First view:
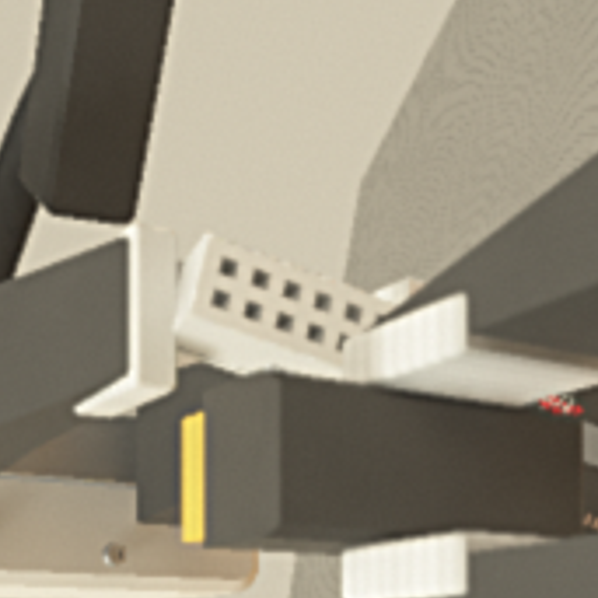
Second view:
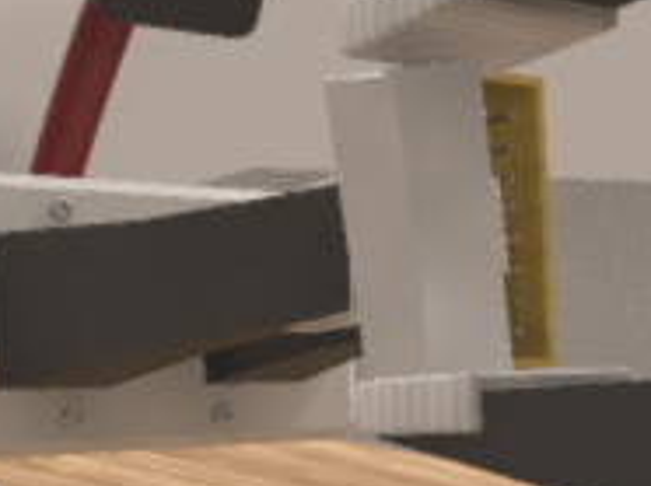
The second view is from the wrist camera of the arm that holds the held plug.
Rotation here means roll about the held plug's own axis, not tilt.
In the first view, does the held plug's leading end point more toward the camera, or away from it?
toward
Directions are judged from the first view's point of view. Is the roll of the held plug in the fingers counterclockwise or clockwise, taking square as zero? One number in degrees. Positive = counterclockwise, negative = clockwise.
-13
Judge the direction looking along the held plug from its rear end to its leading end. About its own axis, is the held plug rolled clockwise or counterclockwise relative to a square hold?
counterclockwise
